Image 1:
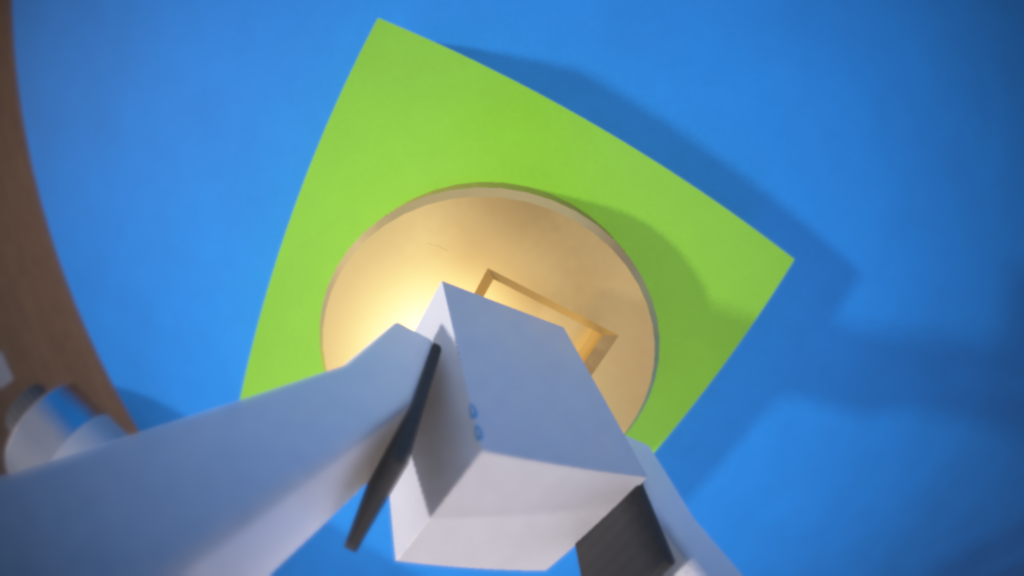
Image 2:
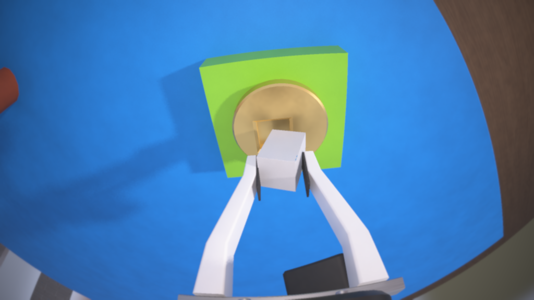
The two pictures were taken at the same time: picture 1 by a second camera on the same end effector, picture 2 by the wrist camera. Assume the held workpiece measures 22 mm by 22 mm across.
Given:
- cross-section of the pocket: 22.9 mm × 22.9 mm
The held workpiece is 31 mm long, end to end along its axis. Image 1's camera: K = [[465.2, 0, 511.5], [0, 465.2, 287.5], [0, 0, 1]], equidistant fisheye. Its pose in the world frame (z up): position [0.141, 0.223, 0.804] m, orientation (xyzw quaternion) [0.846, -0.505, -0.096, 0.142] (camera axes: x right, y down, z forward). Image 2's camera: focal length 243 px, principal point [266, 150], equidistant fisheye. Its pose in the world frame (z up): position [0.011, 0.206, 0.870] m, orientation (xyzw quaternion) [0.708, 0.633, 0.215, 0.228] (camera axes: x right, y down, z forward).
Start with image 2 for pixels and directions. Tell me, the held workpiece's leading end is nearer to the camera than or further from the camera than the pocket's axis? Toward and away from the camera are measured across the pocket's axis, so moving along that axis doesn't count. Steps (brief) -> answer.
Image 2: leading end at [289, 145], pocket at [274, 135]
Image 1: leading end at [472, 359], pocket at [519, 362]
Let g be the gap along the axis, d the offset away from image 2's camera, and s the offset to the right in image 2
s ≈ 9.4 mm
In image 2 it looks 6.9 mm out along the axis: 0.55 g + 0.83 d - 0.04 s = 6.9
In image 1 it looks -0.4 mm out along the axis: 0.48 g - 0.78 d - 0.39 s = -0.4
Solving: g = 10.1 mm, d = 2.1 mm
Final answer: Further
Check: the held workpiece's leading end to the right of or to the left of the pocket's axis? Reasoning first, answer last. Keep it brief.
Leading end at [289, 145], pocket at [274, 135]
Gap along the axis ≈ 10.2 mm
Pushed straight in, it lands at [287, 136]
Its miss has a component of 13.5 px to the right
Scale that way ≈ 1.43 px/mm
Offset = 13.5 / 1.43 = 9.4 mm
Final answer: Right
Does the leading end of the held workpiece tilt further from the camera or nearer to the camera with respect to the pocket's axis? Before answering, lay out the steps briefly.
Leading end at [289, 145]
30 mm back along its center line: [277, 173]
If it were straight, that would be at [293, 175]
The difference has a component of 2.0 px nearer to the camera
At about 1.28 px/mm, that's 2.0 / 1.28 = 1.6 mm
Its rear end leans asin(1.6 / 30) = 3° that way, so its leading end points further from the camera
Final answer: Further
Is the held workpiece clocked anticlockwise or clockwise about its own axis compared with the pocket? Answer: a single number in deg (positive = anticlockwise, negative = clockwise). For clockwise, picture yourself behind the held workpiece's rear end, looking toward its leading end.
-2
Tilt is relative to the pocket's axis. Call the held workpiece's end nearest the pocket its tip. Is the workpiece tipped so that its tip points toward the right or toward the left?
Its tip points toward the right.
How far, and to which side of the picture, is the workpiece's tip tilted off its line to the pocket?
18° to the right
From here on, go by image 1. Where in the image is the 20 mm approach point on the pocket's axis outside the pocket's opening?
[518, 426]
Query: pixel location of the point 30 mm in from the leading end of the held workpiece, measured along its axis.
[518, 517]
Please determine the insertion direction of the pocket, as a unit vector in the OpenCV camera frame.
[0.02, -0.34, 0.94]
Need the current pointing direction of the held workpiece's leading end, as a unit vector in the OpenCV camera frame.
[-0.24, -0.50, 0.83]
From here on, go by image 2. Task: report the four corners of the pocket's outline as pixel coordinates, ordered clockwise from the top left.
[255, 123], [289, 120], [291, 147], [259, 150]
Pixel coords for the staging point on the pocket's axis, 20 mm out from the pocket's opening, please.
[275, 153]
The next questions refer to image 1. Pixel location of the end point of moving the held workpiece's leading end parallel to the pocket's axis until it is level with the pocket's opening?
[478, 332]
